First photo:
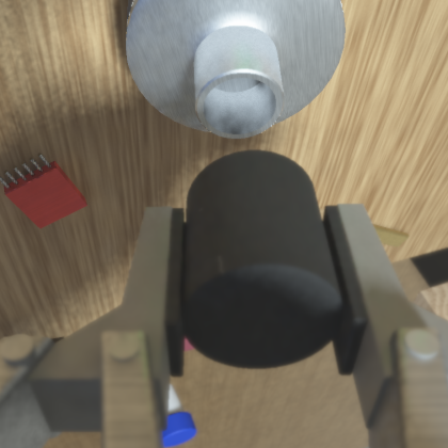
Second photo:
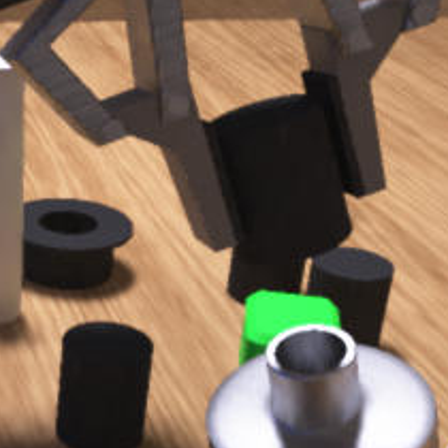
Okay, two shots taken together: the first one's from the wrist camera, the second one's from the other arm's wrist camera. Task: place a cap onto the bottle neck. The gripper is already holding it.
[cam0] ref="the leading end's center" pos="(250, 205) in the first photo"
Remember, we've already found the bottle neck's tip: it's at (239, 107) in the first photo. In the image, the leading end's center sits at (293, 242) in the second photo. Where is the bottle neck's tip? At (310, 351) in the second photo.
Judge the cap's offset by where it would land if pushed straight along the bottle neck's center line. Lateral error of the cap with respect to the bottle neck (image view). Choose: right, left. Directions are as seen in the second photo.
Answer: Left

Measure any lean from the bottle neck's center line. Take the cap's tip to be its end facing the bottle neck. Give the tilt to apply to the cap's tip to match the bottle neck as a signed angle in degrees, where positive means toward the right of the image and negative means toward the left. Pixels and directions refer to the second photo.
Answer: -7°

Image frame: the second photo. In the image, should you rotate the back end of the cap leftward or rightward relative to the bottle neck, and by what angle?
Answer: Rightward, 7°

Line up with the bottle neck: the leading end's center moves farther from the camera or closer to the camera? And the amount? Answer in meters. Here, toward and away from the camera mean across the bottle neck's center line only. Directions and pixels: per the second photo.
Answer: 0.0021 m closer

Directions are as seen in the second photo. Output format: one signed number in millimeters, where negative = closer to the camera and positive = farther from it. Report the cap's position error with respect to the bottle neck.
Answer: 2.1

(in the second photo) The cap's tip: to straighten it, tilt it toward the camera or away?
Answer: Away, by 13°.

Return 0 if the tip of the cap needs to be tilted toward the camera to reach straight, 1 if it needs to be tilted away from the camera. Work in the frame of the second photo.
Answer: 1
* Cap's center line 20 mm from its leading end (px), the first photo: (257, 272)
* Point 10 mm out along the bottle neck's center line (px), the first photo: (242, 138)
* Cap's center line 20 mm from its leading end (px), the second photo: (272, 163)
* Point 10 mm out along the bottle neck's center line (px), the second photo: (306, 318)
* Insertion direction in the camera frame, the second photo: [0.26, 0.80, 0.54]
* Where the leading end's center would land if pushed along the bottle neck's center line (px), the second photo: (306, 346)
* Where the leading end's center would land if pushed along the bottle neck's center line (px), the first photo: (240, 100)

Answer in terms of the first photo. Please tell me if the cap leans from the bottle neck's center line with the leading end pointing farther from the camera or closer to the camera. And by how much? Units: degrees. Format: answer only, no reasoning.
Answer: 15 deg farther

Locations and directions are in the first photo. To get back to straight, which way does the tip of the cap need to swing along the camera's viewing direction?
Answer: Toward the camera
